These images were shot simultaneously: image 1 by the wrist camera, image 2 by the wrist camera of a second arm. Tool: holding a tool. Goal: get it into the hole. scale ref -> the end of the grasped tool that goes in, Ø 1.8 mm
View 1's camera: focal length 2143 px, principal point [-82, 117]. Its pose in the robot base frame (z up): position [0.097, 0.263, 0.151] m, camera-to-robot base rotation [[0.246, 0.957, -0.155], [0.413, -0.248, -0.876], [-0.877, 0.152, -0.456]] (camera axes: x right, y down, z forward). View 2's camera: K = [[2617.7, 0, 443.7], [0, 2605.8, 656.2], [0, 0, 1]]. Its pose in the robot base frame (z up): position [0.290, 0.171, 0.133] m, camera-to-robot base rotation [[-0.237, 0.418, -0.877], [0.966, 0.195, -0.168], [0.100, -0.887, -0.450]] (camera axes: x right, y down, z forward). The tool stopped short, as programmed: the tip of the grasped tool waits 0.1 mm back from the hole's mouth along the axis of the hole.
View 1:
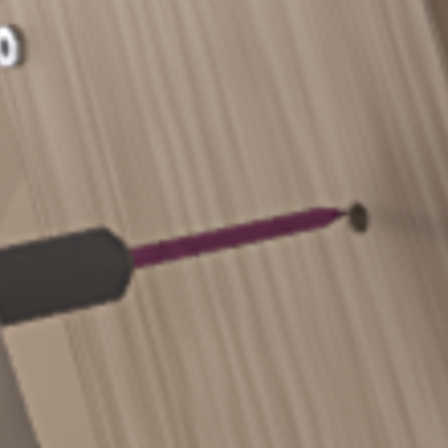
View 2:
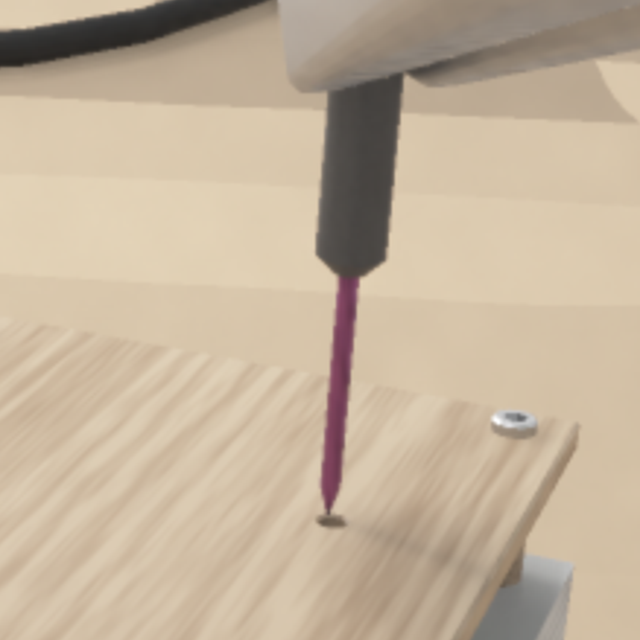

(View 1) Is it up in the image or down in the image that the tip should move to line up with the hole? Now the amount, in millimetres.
Down, 1 mm
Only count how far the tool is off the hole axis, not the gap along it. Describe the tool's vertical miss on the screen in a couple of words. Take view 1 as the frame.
Too far up
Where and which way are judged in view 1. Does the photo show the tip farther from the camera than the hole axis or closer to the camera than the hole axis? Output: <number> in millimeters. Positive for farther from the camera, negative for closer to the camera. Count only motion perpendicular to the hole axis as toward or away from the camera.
1
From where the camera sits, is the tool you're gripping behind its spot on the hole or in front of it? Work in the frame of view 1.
Behind
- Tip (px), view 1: [348, 211]
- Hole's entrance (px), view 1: [357, 218]
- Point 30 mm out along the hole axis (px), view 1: [49, 286]
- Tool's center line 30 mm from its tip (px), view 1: [41, 278]
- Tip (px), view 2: [327, 514]
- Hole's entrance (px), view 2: [332, 520]
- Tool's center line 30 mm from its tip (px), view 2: [357, 184]
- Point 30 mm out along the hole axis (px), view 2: [362, 190]
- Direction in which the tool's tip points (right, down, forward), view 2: [-0.10, 0.89, 0.45]
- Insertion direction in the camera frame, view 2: [-0.10, 0.89, 0.45]
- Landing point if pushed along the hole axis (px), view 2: [327, 516]
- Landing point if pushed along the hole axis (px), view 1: [349, 211]
